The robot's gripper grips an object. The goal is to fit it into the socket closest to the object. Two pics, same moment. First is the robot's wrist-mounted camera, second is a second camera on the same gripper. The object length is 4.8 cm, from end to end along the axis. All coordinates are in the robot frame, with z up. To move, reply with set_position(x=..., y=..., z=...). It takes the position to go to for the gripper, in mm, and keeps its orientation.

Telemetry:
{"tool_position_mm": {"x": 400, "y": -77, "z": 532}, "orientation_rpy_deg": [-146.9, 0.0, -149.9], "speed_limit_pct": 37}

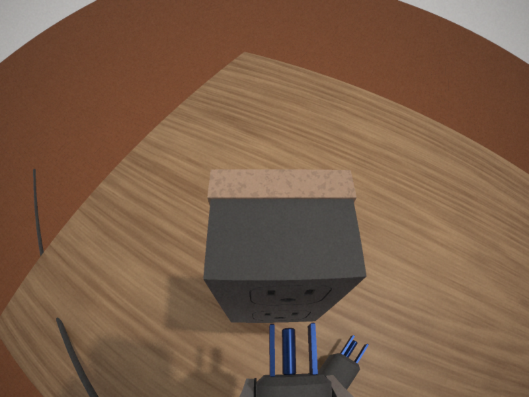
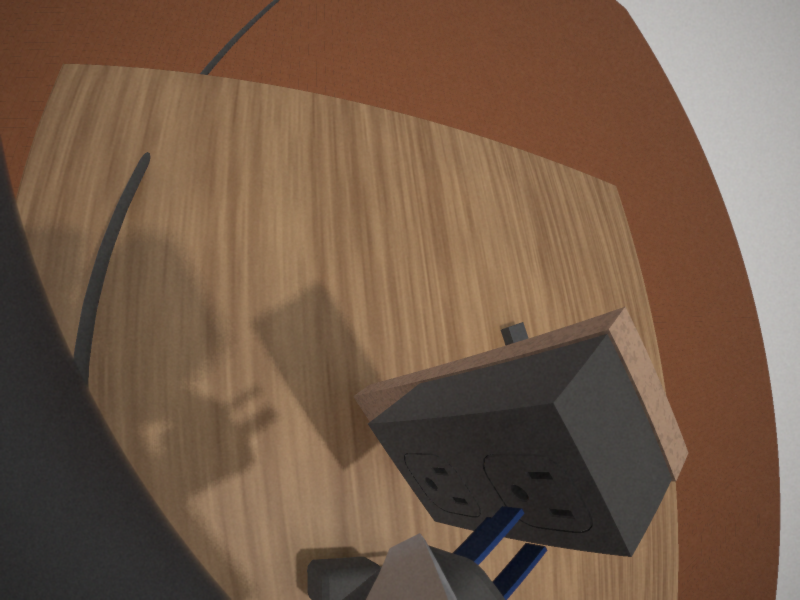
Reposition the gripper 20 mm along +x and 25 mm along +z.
set_position(x=420, y=-77, z=557)
